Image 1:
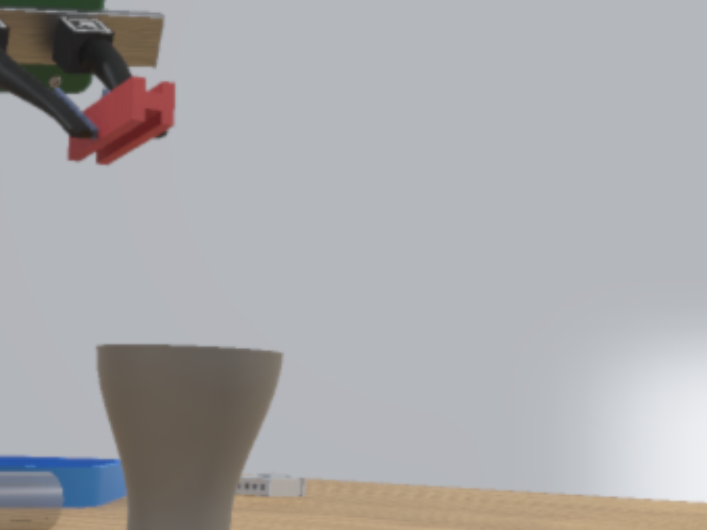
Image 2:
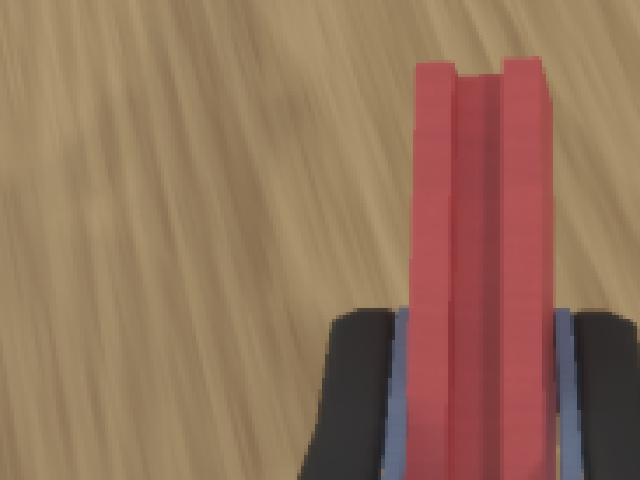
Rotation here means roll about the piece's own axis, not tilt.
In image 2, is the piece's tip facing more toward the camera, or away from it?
away
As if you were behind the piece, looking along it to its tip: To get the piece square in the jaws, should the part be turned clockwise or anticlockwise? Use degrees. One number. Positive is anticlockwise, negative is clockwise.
-8
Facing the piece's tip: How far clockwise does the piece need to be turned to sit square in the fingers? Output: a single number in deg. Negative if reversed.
-8
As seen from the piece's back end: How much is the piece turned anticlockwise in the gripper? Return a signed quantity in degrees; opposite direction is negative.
8
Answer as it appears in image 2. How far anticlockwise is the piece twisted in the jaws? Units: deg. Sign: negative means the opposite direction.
8
